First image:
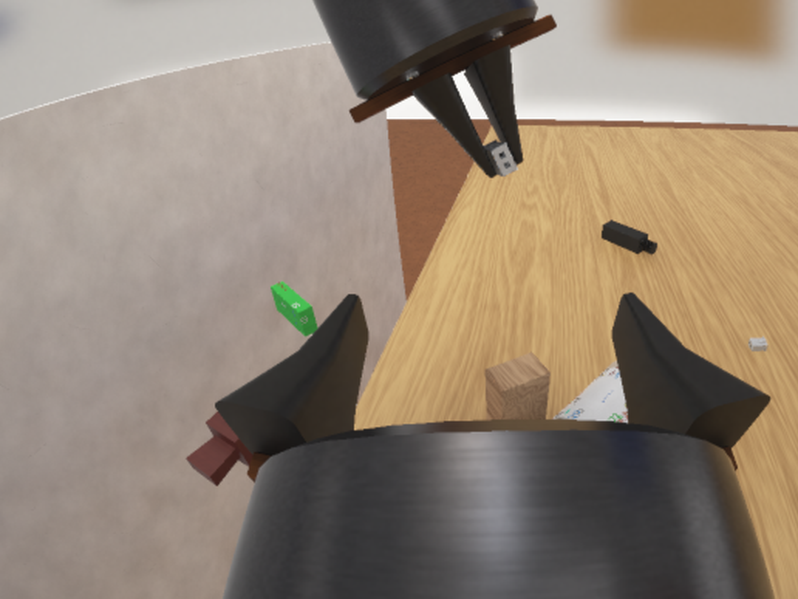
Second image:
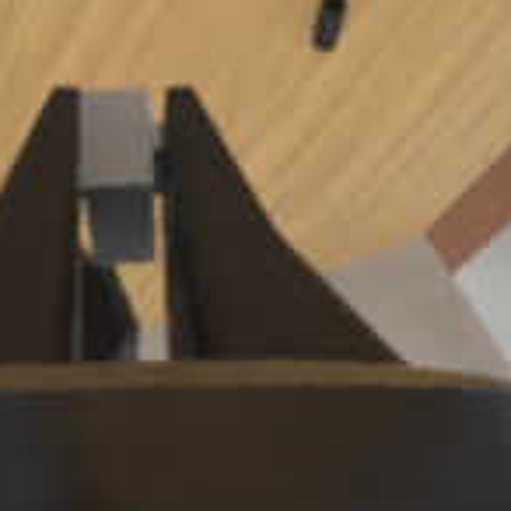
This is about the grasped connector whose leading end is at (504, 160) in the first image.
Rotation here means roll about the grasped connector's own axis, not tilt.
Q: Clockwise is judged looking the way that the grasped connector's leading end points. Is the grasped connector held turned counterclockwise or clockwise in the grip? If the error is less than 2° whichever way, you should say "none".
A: none

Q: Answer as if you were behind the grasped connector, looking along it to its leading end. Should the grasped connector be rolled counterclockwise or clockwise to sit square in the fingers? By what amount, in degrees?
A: 0°
